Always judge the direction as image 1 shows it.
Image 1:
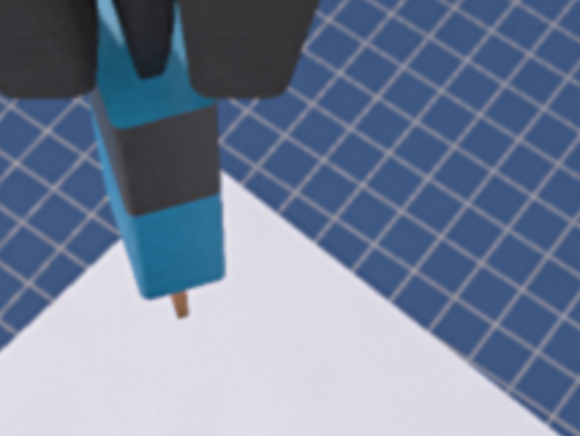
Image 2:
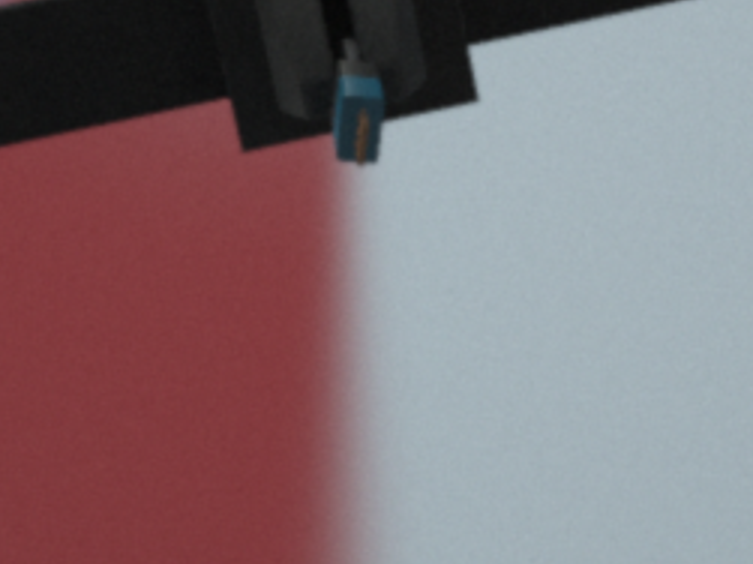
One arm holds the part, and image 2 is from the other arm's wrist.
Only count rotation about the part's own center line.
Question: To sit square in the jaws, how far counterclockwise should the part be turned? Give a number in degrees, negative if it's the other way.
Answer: -18.0

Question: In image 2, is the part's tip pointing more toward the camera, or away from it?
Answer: toward
